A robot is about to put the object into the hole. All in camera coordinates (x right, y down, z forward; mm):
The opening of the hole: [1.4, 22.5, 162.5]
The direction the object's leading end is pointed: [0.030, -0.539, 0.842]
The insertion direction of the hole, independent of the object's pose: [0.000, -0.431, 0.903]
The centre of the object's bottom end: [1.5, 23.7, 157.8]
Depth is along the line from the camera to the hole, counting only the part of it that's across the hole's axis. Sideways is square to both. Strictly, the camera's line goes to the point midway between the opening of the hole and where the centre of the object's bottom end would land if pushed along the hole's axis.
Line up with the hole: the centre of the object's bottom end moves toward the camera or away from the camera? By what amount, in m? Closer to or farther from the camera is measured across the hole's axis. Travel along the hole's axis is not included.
0.0010 m away
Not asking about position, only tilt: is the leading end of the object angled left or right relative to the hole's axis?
Right
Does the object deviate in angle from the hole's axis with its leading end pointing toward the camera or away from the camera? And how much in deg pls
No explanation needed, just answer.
7° toward
